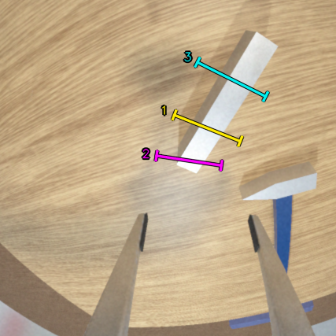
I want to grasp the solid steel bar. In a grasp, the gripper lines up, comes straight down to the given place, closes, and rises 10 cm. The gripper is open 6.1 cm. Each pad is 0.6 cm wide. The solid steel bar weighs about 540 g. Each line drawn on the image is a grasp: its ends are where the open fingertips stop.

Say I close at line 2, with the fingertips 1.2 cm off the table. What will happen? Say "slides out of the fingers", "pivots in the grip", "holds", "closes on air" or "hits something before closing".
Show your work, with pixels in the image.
Open fingertips: [156, 155] and [221, 165]
Way in: clear.
The fingers overlap it by 1.9 cm from their tips.
They meet a corner or a slope.
That's too steep for friction to hold.
Answer: slides out of the fingers
